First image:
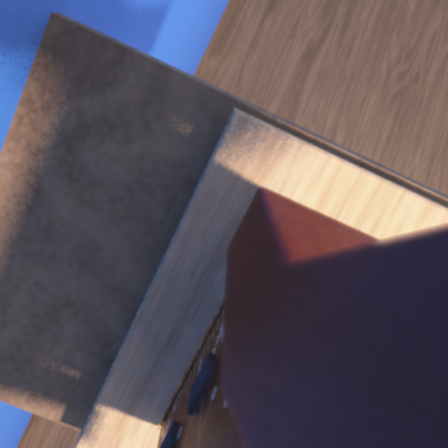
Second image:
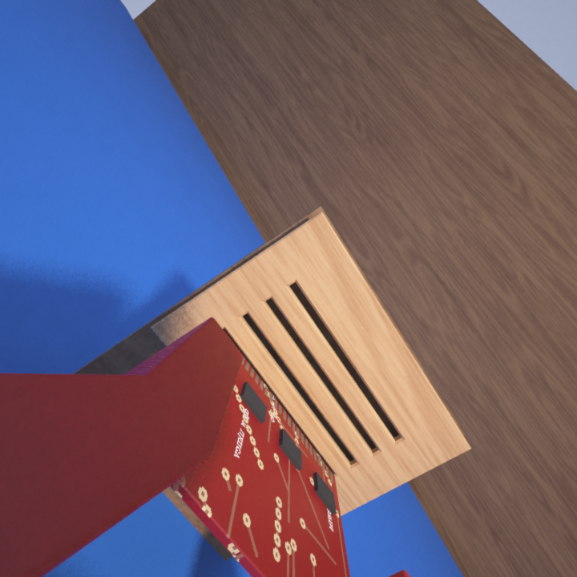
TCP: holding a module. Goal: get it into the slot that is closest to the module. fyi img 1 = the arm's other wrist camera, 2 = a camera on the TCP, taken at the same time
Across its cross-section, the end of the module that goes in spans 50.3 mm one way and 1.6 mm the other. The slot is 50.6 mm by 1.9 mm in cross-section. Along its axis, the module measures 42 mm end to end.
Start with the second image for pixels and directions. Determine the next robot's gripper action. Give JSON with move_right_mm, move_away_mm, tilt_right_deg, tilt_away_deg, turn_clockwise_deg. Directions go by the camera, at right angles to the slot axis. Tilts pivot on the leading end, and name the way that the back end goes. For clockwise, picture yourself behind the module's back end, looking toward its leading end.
{"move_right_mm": 0.0, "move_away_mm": 0.1, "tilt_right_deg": 0, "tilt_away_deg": 0, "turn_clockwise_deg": 0}

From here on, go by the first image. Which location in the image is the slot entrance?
(220, 322)

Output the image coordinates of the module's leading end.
(220, 322)

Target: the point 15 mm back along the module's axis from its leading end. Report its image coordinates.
(217, 381)

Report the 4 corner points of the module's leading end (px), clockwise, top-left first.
(278, 201), (287, 205), (170, 428), (162, 425)

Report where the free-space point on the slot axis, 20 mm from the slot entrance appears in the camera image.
(214, 405)

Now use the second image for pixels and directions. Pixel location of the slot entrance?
(279, 408)

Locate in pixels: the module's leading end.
(279, 408)

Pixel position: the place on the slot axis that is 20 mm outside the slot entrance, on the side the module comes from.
(275, 467)

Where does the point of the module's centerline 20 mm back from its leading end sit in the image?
(276, 467)

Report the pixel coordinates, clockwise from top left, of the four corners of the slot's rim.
(218, 333), (224, 329), (334, 474), (328, 478)

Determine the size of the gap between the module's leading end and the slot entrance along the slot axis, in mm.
0.2 mm

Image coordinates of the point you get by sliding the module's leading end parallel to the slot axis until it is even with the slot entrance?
(279, 407)

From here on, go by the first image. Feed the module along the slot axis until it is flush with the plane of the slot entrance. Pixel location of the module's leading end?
(221, 322)

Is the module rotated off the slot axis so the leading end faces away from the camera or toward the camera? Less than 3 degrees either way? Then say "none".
none
